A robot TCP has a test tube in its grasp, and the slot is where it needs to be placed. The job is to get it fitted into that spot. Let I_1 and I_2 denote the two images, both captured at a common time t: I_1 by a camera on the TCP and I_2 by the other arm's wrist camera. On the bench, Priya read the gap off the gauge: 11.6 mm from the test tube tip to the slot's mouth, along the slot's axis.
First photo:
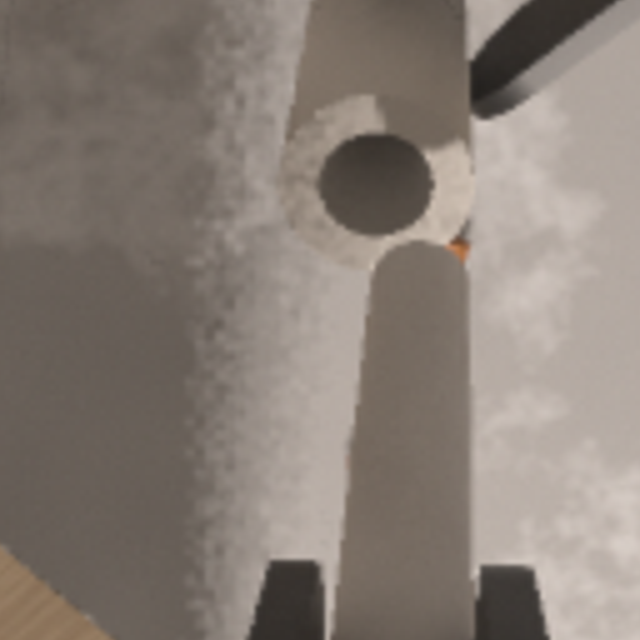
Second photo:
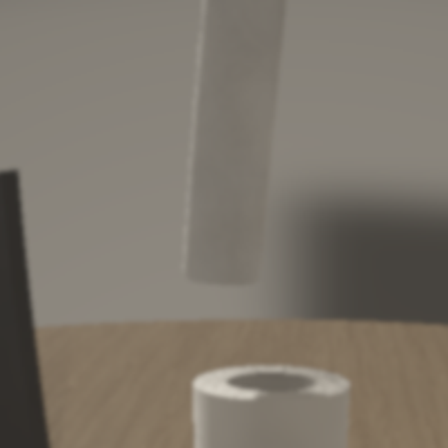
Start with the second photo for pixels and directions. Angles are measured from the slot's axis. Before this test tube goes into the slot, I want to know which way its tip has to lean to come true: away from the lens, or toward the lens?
Toward the lens

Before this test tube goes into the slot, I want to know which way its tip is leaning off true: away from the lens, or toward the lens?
Away from the lens

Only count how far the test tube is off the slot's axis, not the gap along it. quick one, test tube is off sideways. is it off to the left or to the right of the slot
to the left

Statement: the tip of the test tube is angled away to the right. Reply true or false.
false

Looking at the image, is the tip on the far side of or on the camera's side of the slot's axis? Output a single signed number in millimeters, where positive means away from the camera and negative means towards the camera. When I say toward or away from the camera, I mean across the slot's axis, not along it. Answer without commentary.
0
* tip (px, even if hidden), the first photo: [420, 282]
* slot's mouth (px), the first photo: [376, 185]
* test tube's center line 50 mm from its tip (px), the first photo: [405, 589]
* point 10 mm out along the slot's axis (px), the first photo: [372, 232]
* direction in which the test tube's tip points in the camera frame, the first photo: [0.00, -0.59, 0.81]
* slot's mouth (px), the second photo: [271, 381]
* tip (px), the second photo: [221, 279]
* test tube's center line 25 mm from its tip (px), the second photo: [239, 54]
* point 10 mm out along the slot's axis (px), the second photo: [272, 294]
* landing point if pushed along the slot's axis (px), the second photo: [221, 381]
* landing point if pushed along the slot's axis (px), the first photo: [421, 224]

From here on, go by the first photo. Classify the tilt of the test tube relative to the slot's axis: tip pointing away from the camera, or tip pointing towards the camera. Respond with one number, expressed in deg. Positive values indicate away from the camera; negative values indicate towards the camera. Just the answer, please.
+5.0
